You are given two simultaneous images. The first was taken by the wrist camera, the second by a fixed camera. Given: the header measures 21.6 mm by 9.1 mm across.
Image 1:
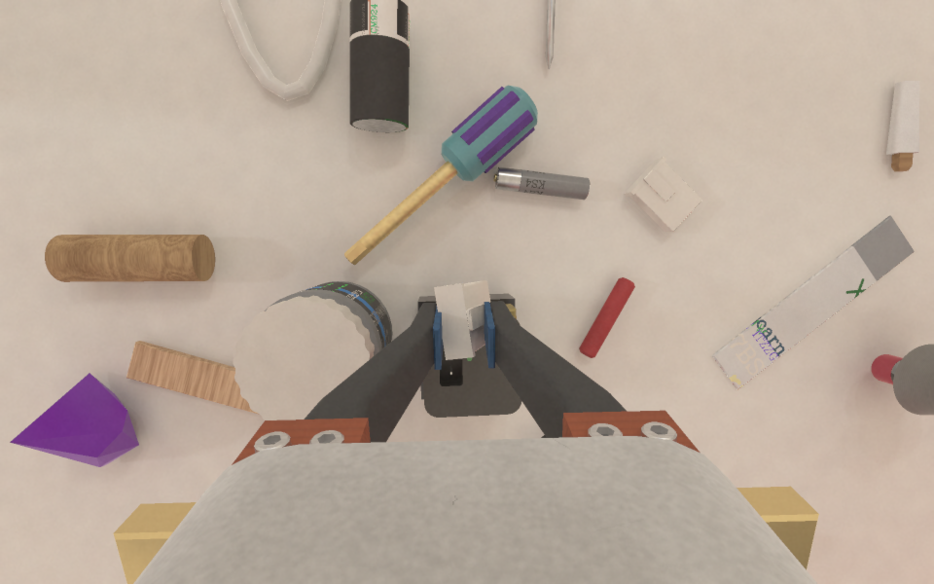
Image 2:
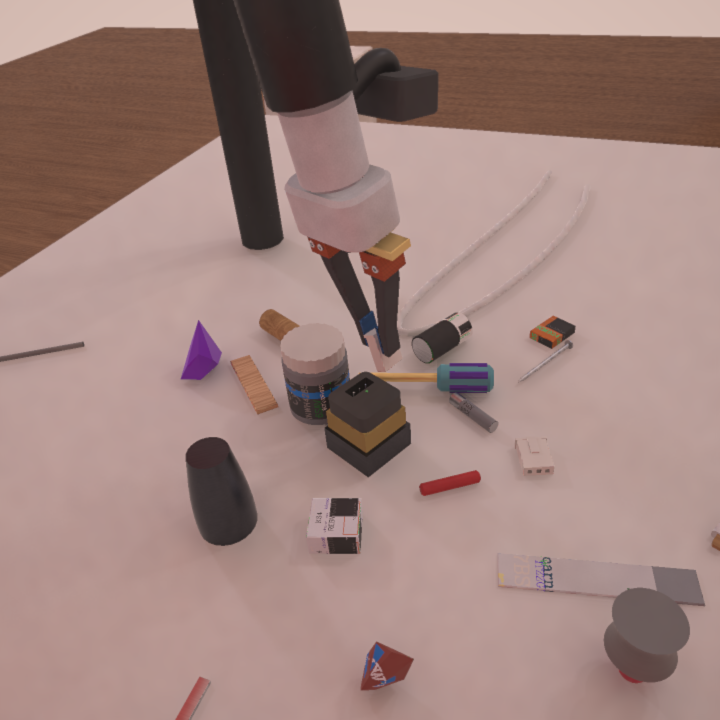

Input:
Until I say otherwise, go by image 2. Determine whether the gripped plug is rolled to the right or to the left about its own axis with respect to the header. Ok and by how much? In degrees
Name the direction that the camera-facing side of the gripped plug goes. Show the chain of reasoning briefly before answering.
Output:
Across its leading end, its midline runs from [381, 372] to [398, 358]
Matched to the header, that would run from [379, 371] to [400, 358]
So it's rolled about 8° to the right
So: Right, 8°

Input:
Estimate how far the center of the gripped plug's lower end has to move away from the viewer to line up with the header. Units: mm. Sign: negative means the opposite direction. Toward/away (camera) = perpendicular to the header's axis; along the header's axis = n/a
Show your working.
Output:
Image 2: leading end at [390, 365], header at [359, 387]
Image 1: leading end at [480, 310], header at [450, 359]
Let g be the gap along the axis, d the offset away from image 2's camera, and s the offset to the right in image 2
s ≈ 23.0 mm
In image 2 it looks 13.4 mm out along the axis: 0.76 g + 0.65 d - 0.02 s = 13.4
In image 1 it looks -16.4 mm out along the axis: 0.25 g - 0.69 d - 0.68 s = -16.4
Solving: g = 13.2 mm, d = 5.9 mm
So: -5.9

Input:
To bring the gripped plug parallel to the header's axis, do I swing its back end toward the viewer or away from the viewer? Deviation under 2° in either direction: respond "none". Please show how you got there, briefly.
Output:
Leading end at [390, 365]
10 mm back along its center line: [386, 352]
If it were straight, that would be at [389, 354]
The difference has a component of 2.5 px away from the viewer
At about 0.87 px/mm, that's 2.5 / 0.87 = 2.9 mm
Its back end leans asin(2.9 / 10) = 17° that way, so its leading end points toward the viewer
So: Toward

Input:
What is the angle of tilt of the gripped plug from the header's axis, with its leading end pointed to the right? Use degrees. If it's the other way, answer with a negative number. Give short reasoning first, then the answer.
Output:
Leading end at [390, 365]
10 mm back along its center line: [386, 352]
If it were straight, that would be at [389, 354]
The difference has a component of 3.3 px to the left
At about 1.42 px/mm, that's 3.3 / 1.42 = 2.3 mm
Its back end leans asin(2.3 / 10) = 13° that way, so its leading end points to the right
So: 13

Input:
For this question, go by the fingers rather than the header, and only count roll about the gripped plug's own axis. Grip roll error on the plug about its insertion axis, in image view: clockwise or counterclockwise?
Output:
counterclockwise
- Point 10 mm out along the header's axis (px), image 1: [451, 366]
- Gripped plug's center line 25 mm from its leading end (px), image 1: [457, 320]
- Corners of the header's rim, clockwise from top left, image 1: [438, 332], [461, 331], [463, 385], [440, 386]
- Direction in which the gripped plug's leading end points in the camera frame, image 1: [0.31, -0.09, 0.95]
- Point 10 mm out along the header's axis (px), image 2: [358, 376]
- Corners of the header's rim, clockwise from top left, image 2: [344, 391], [365, 377], [374, 382], [353, 397]
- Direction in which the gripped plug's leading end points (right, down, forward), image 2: [0.31, 0.89, 0.34]
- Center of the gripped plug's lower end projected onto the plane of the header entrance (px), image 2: [390, 379]
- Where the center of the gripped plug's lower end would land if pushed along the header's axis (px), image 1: [477, 305]

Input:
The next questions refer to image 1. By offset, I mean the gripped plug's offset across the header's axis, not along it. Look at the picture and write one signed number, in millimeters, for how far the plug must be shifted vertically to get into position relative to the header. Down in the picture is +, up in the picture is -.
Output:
+21.2 mm

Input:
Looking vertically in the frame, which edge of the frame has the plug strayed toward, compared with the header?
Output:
The top edge
